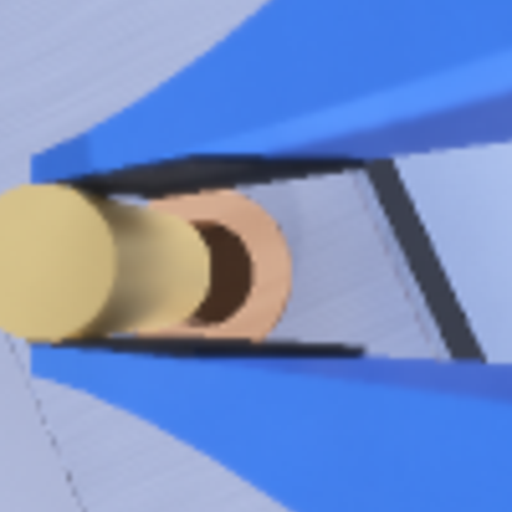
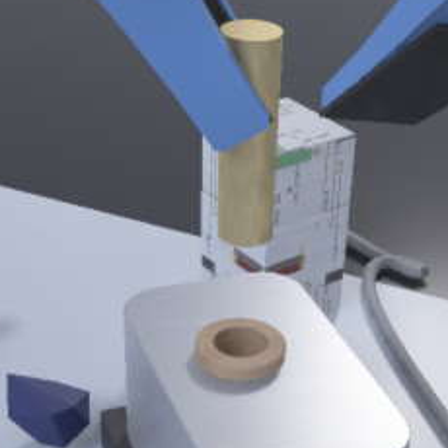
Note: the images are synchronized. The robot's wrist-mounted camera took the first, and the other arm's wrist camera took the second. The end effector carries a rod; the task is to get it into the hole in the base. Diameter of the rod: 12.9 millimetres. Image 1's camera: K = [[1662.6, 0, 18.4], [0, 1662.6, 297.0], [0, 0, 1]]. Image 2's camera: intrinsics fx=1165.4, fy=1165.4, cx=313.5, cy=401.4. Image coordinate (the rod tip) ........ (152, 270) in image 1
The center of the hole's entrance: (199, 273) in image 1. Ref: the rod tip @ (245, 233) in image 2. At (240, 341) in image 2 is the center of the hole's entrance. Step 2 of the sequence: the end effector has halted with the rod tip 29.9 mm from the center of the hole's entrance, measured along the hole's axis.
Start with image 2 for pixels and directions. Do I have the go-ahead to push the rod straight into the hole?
Yes. It's lined up and straight, so slide it straight in.
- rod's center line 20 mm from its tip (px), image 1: (112, 267)
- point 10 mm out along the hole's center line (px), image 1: (185, 272)
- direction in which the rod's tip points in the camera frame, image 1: [0.27, 0.00, 0.96]
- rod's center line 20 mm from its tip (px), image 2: (247, 153)
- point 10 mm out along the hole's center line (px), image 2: (241, 307)
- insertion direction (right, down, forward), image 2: [-0.06, 0.80, 0.59]
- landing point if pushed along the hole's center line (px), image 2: (241, 341)
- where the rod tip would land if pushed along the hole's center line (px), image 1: (198, 274)
